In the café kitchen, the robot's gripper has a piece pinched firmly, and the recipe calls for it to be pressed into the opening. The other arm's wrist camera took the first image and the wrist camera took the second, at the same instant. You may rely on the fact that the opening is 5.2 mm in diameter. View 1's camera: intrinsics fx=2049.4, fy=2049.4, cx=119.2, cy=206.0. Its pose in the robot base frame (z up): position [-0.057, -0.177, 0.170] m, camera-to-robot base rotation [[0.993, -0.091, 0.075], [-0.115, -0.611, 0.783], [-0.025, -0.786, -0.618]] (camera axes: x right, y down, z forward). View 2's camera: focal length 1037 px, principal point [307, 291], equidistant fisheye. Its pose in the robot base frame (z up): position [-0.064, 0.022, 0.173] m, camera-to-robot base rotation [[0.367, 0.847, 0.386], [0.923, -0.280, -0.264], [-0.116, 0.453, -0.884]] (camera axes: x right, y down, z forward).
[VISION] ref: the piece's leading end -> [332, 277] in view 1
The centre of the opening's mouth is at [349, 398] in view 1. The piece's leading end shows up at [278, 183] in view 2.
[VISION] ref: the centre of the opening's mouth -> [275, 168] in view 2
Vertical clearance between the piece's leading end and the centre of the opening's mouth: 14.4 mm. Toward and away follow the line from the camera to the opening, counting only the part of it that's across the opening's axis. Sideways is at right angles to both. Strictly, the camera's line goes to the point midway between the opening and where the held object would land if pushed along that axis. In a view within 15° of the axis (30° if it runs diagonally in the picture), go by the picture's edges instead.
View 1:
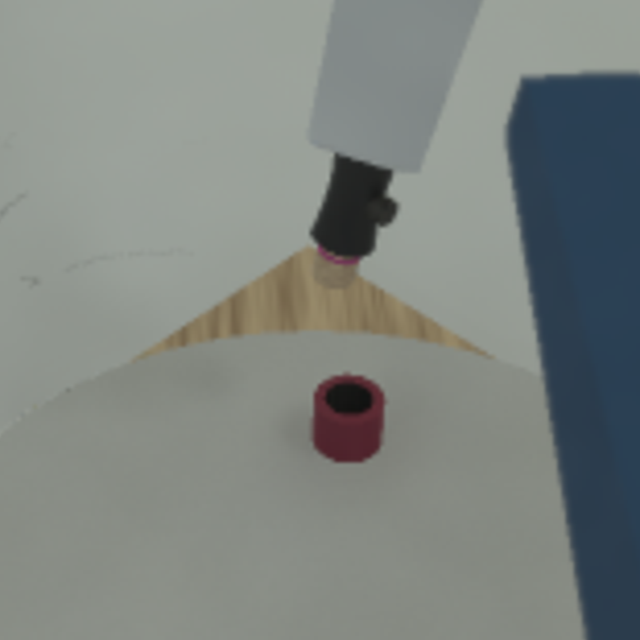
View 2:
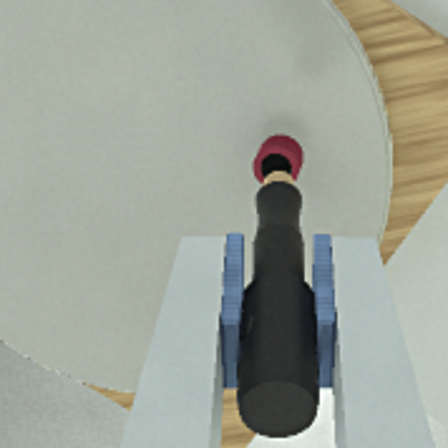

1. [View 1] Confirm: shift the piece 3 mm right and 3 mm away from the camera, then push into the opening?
No. That move goes the wrong way. Tilt the piece's rear end 11° left and 6° towards the camera, pivoting on its tip. Shift the piece 3 mm right and 3 mm towards the camera. Then slide it straight in.
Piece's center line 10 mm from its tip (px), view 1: [354, 197]
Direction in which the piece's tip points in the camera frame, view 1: [-0.17, 0.82, 0.54]
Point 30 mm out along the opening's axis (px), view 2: [244, 244]
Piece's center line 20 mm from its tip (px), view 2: [278, 261]
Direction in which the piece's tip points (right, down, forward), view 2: [-0.02, -0.60, 0.80]
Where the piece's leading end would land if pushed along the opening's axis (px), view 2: [291, 151]
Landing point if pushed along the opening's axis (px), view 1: [326, 378]
